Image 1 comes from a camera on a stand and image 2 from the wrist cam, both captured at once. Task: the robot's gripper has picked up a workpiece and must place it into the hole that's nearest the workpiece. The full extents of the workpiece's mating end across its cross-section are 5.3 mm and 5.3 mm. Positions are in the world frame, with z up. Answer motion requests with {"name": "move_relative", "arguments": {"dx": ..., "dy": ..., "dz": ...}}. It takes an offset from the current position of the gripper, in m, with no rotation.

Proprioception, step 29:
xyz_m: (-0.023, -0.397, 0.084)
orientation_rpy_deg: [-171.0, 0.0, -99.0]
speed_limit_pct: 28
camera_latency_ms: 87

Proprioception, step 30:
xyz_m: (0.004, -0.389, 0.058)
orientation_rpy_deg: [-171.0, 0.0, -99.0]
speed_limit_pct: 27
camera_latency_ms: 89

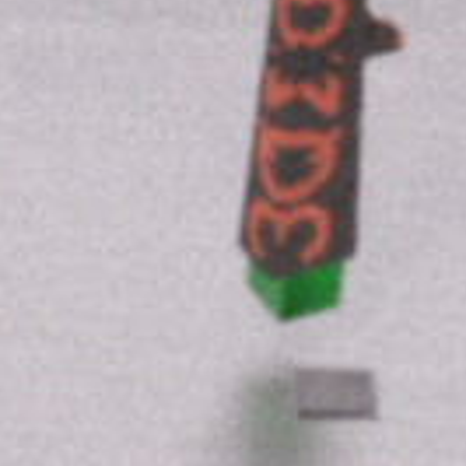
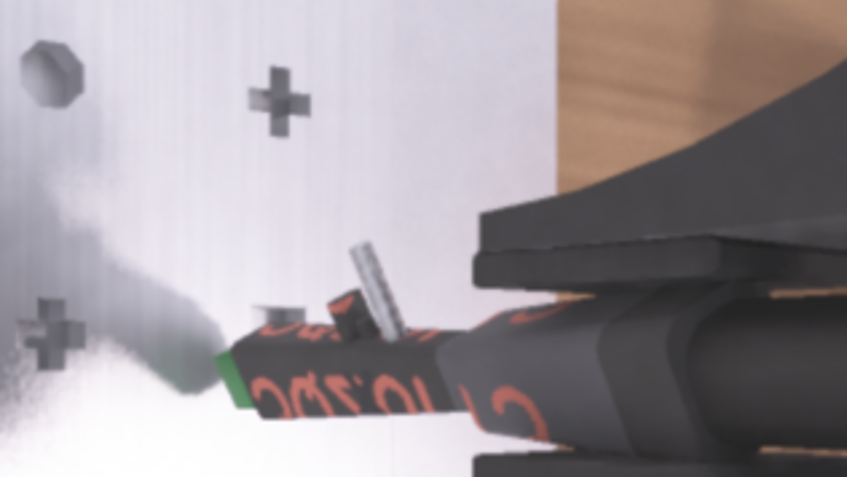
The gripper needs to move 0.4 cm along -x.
{"name": "move_relative", "arguments": {"dx": -0.004, "dy": 0.000, "dz": 0.000}}
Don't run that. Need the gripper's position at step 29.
(-0.023, -0.397, 0.084)
